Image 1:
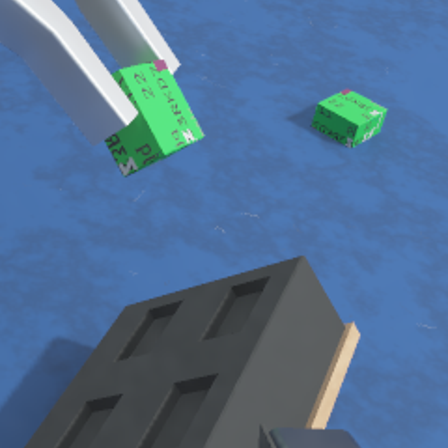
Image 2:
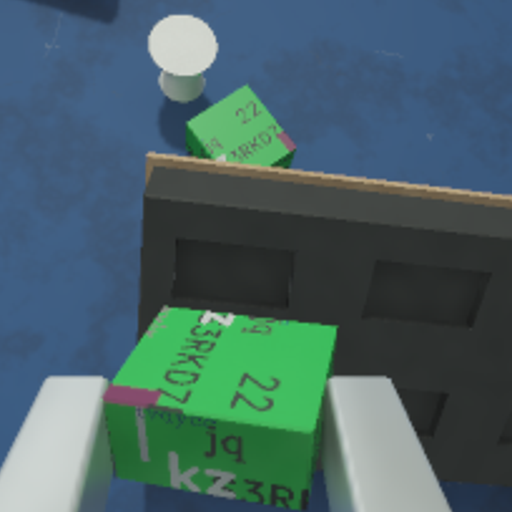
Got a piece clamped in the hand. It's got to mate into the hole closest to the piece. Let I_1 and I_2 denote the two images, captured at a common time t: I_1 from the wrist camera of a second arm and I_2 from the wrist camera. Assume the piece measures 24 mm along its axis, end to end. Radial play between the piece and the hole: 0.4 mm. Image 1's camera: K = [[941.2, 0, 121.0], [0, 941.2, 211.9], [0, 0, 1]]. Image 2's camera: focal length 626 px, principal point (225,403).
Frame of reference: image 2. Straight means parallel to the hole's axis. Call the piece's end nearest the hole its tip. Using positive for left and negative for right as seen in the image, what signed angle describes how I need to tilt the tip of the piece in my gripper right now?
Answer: 15.4°
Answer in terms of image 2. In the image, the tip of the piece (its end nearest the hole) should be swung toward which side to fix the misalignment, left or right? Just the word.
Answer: left
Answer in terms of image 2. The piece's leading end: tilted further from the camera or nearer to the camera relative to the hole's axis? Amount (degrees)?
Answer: Nearer, 3.5 deg
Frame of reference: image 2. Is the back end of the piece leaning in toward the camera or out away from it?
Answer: away
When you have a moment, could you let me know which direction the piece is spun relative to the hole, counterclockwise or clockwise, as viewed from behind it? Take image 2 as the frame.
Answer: Counterclockwise
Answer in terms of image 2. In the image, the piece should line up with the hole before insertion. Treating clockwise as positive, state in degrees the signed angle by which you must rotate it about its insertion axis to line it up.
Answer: +6.7°
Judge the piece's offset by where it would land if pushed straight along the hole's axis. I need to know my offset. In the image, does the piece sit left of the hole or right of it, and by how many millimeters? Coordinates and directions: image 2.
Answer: Right of it, 1.5 mm
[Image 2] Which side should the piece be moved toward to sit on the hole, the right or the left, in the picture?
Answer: left
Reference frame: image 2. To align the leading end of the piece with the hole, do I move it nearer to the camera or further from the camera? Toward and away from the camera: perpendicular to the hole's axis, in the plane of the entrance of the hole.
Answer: Further
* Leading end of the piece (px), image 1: (165,156)
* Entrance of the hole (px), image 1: (235,307)
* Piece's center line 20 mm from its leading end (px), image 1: (129,88)
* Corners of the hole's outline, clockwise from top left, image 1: (230,286), (271,275), (240,331), (198,341)
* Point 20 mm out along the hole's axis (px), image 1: (199,249)
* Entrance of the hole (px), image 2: (233,275)
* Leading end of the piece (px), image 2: (248,353)
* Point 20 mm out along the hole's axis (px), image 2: (236,313)
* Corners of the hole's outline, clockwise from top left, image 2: (176,237), (298,251), (287,310), (171,299)
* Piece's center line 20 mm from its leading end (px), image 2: (213,438)
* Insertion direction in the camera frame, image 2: [-0.01, -0.54, 0.84]
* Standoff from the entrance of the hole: 47.9 mm
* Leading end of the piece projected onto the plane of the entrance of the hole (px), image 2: (238,248)
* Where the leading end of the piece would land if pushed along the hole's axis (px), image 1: (253,303)
